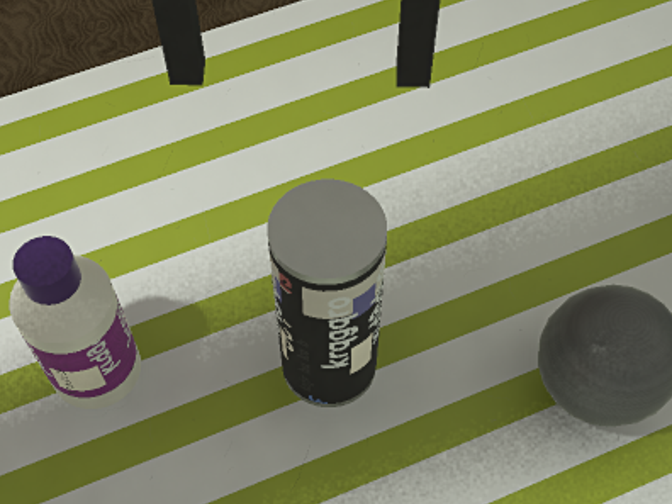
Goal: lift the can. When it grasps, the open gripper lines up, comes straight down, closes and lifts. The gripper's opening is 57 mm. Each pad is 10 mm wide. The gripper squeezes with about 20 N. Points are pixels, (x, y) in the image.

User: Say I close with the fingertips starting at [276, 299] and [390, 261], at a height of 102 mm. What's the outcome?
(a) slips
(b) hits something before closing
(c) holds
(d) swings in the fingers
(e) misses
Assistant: c
